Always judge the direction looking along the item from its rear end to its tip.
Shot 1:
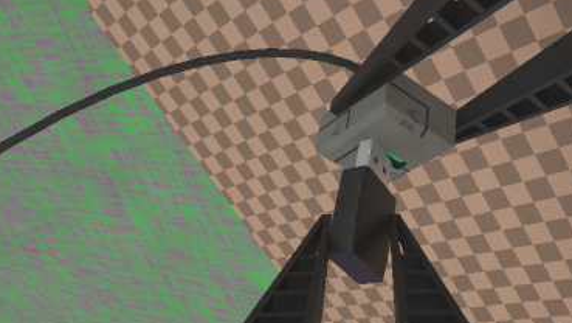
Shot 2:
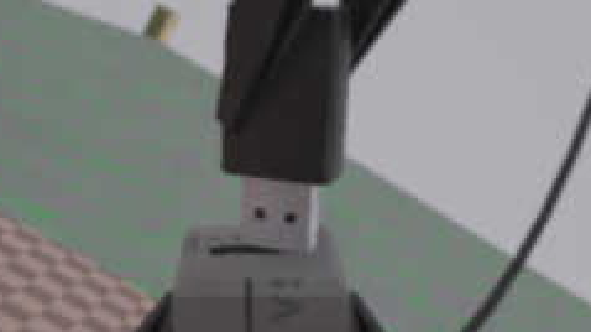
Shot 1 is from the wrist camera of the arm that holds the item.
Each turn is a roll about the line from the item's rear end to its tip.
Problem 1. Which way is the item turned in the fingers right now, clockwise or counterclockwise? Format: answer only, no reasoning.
counterclockwise

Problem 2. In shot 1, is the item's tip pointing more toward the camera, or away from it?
away
